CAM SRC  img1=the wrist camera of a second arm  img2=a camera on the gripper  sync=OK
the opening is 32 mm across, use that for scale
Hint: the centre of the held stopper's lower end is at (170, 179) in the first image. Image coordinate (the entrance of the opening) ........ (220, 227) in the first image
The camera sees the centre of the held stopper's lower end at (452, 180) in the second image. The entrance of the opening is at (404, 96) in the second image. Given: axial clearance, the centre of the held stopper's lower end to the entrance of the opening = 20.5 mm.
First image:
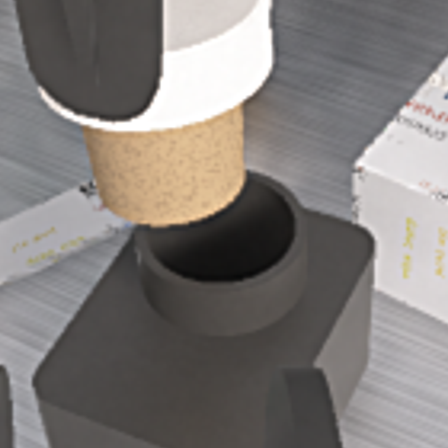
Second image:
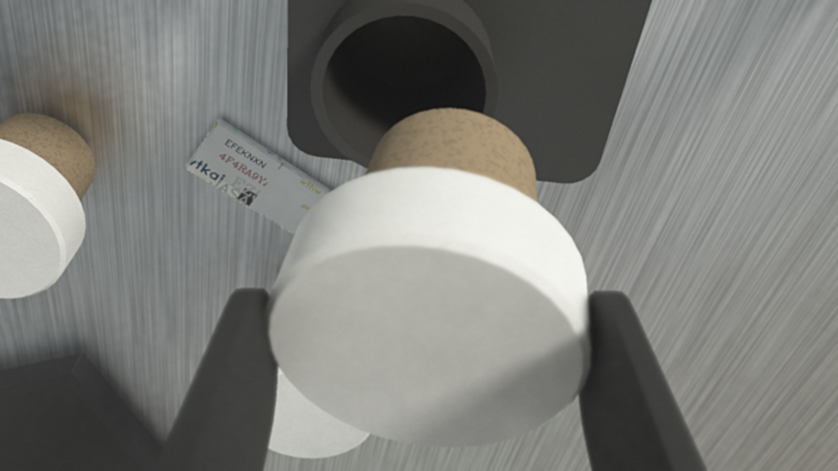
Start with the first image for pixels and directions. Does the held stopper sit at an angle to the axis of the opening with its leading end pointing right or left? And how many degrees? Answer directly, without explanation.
Right, 2°
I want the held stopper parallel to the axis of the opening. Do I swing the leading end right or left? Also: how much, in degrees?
Left, 2°
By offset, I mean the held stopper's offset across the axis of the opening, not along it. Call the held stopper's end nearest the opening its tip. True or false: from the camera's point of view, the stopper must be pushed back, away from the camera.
True
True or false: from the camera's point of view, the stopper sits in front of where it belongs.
True
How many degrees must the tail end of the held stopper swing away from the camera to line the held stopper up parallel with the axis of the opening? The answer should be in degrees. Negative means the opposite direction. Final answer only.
-9
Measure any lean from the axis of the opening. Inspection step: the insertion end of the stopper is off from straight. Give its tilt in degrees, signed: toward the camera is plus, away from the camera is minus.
9°
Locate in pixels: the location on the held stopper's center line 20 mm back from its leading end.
(158, 94)
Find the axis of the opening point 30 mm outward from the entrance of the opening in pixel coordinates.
(213, 120)
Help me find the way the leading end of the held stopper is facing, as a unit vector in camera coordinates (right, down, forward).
[0.14, 0.77, 0.62]
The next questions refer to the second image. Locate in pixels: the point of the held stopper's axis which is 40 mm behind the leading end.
(422, 359)
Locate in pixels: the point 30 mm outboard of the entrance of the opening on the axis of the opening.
(399, 177)
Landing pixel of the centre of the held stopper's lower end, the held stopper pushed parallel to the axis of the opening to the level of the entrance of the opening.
(449, 126)
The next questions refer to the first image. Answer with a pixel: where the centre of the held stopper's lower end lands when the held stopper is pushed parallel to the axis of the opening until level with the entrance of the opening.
(178, 250)
